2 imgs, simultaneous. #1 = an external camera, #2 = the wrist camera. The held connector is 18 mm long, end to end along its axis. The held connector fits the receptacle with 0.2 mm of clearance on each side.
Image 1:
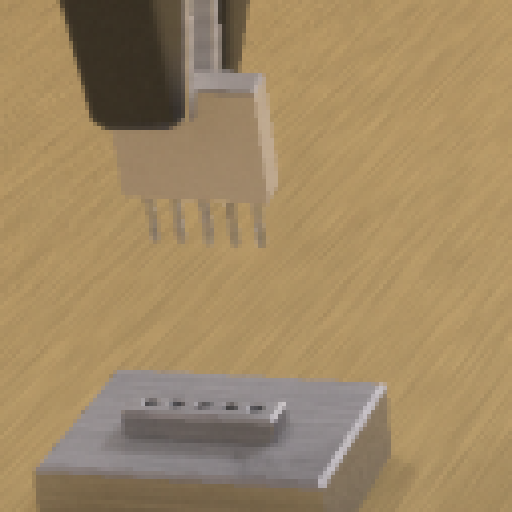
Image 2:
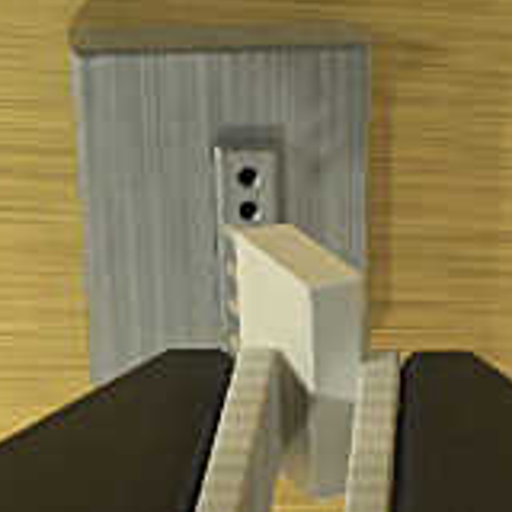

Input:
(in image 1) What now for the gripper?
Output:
Swing the held connector's back end 3.0° to the right and 12.7° away from the viewer, pivoting on its tip. Shift the held connector 2 mm to the left and 2 mm toward the viewer. Then guide it straight in.
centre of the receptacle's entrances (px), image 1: (203, 405)
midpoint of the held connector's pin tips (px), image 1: (208, 242)
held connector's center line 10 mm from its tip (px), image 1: (195, 151)
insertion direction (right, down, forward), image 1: [0.02, 0.93, 0.37]
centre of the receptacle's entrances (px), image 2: (249, 244)
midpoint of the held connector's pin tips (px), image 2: (235, 304)
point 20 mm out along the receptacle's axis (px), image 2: (287, 339)
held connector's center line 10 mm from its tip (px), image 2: (290, 351)
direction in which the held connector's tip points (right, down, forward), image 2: [-0.43, -0.37, 0.82]
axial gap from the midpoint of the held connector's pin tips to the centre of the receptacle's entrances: 15 mm
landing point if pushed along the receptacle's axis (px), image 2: (211, 234)
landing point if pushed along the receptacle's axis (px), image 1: (222, 393)
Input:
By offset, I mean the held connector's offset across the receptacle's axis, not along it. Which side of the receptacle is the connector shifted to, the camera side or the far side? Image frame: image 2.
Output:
The camera side, 2 mm.
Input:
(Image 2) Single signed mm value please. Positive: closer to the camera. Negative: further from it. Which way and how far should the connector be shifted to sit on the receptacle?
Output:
-2
